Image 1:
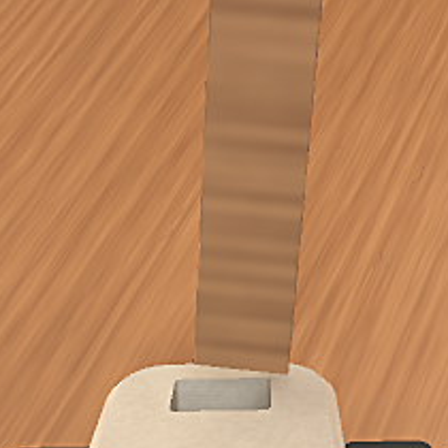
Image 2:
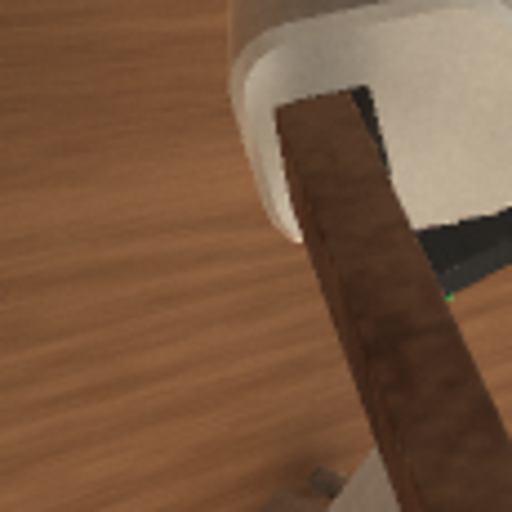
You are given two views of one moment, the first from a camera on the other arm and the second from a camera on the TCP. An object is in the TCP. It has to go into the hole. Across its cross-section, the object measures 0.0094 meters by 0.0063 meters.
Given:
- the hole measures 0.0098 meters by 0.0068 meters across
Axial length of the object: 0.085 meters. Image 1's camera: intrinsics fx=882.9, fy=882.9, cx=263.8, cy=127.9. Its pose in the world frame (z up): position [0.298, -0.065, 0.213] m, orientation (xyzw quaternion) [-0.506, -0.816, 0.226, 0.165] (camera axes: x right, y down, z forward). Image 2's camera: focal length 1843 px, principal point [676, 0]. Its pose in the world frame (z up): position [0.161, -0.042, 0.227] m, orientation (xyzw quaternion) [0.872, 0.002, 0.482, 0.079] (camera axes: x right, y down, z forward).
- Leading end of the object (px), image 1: [243, 351]
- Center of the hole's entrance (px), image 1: [221, 394]
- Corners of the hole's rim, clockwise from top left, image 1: [175, 379], [270, 377], [270, 409], [168, 411]
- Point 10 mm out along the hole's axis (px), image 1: [218, 299]
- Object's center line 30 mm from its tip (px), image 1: [263, 64]
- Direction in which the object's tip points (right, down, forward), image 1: [-0.07, 0.94, 0.34]
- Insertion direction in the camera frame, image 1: [0.02, 0.98, 0.18]
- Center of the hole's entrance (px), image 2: [341, 140]
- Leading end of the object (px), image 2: [319, 148]
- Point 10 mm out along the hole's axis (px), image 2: [347, 211]
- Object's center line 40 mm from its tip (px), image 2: [436, 433]
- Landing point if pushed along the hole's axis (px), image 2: [318, 122]
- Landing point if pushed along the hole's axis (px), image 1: [244, 386]
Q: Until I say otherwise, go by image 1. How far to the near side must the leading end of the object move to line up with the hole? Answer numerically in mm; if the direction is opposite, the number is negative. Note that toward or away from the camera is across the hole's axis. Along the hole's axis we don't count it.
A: 1.4
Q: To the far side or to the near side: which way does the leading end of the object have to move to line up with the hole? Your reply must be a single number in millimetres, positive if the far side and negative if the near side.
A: -1.4
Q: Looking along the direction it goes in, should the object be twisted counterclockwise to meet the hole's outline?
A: Yes.
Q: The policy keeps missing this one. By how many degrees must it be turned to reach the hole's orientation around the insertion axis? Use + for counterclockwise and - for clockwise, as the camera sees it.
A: 5°
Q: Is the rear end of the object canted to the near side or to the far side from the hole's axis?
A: Near side
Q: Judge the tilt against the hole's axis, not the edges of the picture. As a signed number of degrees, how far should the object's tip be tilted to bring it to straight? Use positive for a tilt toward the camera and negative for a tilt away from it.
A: +10°
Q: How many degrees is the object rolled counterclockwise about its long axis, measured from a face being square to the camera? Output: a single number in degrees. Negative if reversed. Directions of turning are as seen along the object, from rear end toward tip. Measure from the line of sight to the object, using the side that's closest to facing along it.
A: -4
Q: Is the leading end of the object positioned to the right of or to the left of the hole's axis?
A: Right
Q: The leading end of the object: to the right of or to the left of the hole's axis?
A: Right
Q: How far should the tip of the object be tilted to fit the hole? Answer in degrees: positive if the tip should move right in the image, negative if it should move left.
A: +4°
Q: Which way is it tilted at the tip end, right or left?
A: left
